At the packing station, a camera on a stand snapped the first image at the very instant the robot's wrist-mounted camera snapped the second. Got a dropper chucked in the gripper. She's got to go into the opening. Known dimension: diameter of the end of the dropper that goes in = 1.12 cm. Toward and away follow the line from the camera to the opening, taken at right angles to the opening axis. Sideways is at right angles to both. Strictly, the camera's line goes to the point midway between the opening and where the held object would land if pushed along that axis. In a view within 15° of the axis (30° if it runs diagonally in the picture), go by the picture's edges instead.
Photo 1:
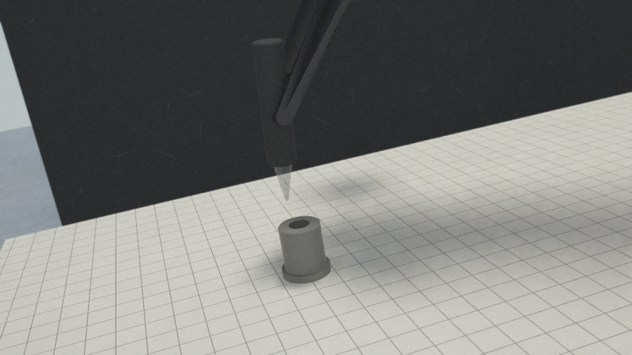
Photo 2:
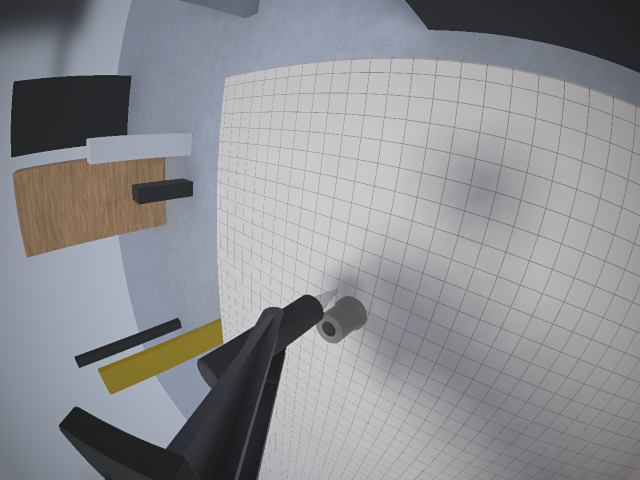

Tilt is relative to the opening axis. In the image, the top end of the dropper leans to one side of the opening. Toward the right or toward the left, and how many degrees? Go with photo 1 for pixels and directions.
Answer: Toward the right, 3°

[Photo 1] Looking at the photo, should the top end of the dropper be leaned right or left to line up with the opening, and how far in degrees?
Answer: Left, 3°

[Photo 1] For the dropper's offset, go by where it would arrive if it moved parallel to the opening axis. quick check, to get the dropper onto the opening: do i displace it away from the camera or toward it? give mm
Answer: toward the camera, 34 mm

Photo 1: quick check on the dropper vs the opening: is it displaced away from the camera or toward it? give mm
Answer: away from the camera, 34 mm

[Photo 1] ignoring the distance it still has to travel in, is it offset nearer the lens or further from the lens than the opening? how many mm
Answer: further from the lens, 34 mm

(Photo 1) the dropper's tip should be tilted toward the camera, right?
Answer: yes

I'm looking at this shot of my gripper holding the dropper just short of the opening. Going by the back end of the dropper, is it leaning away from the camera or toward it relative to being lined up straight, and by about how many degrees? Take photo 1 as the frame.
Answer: Toward the camera, 3°

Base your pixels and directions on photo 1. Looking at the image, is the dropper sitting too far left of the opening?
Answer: Yes

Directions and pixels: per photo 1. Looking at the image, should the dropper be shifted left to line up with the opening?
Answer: No
